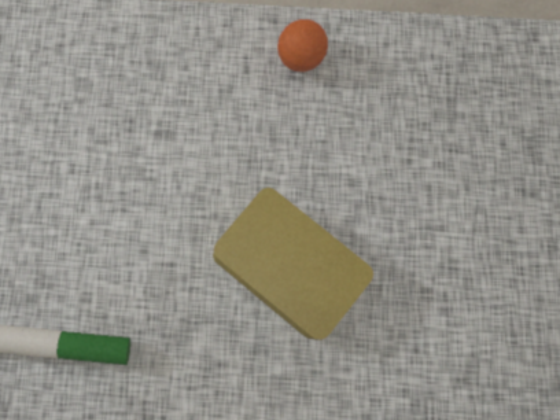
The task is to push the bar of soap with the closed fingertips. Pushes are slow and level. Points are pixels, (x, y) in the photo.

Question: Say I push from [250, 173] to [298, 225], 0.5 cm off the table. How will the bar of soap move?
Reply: It slides, and turns clockwise by about 20° (seen from above).
